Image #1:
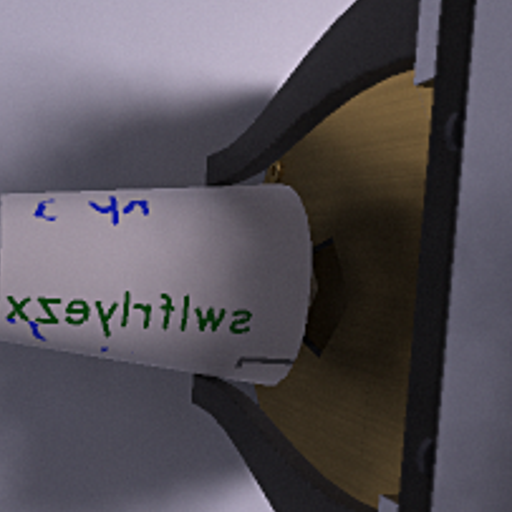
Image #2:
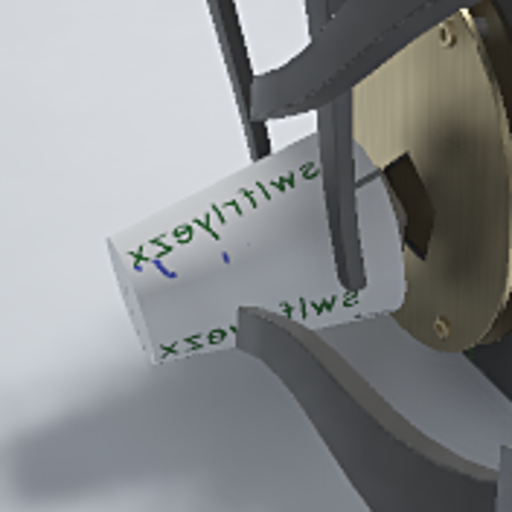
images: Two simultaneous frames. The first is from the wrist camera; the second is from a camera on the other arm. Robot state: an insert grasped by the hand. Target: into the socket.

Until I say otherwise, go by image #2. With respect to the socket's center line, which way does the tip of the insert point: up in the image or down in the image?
up
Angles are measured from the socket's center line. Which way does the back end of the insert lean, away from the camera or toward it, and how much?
Away from the camera, 2 degrees.
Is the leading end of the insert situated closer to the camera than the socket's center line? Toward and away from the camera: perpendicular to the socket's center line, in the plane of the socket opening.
no
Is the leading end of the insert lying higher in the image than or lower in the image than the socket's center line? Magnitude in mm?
0.4 mm higher
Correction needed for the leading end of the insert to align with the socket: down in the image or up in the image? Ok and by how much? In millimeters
0.4 mm down
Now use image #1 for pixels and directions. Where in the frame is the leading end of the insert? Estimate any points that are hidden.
(295, 287)
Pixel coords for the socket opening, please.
(315, 296)
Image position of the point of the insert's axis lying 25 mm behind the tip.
(207, 281)
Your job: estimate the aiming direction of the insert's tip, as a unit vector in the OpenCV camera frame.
[0.95, 0.04, 0.32]
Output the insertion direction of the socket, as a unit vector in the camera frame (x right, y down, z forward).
[0.91, 0.04, 0.42]
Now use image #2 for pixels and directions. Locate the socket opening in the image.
(408, 205)
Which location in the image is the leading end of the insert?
(385, 209)
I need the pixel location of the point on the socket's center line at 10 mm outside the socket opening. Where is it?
(376, 213)
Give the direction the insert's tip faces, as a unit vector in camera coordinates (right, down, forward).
[0.91, -0.33, 0.24]
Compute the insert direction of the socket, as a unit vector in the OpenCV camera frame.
[0.93, -0.25, 0.28]
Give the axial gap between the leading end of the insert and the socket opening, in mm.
6.1
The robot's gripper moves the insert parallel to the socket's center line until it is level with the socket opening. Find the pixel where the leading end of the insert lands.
(404, 204)
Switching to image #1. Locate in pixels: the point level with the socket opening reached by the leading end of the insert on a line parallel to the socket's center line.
(314, 288)
